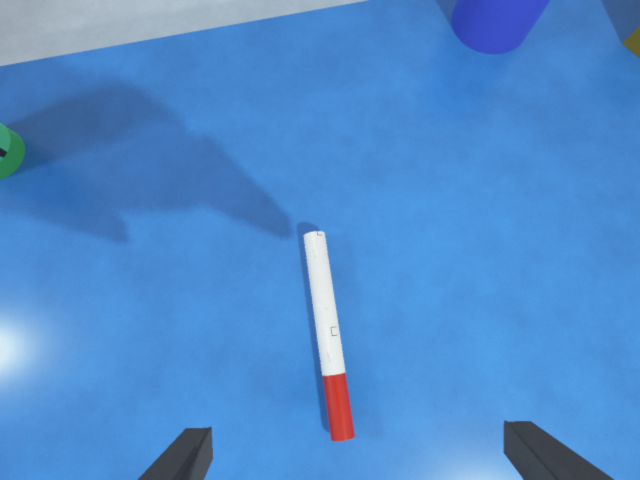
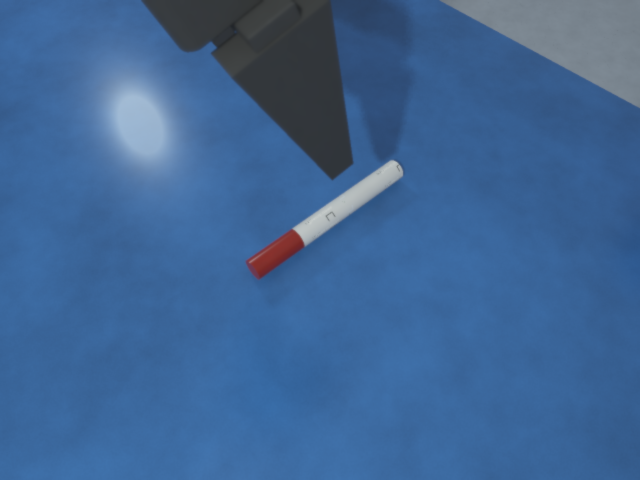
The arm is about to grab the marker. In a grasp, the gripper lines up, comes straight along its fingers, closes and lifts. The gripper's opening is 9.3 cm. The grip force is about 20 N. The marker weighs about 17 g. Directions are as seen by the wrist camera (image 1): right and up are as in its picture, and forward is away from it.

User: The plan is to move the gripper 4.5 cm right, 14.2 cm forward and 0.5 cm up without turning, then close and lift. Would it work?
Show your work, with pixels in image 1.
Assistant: Open fingertips: [335, 325] and [467, 322]
Their height above the table: 0.8 cm
Way in: a finger hits the marker at [328, 335].
Answer: No.

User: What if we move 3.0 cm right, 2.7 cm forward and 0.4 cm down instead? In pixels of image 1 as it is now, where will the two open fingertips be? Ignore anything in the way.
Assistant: [307, 414] and [544, 410]

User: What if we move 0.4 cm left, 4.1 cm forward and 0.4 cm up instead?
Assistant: [230, 381] and [446, 376]

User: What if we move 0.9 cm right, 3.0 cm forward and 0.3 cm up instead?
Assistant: [255, 395] and [488, 390]
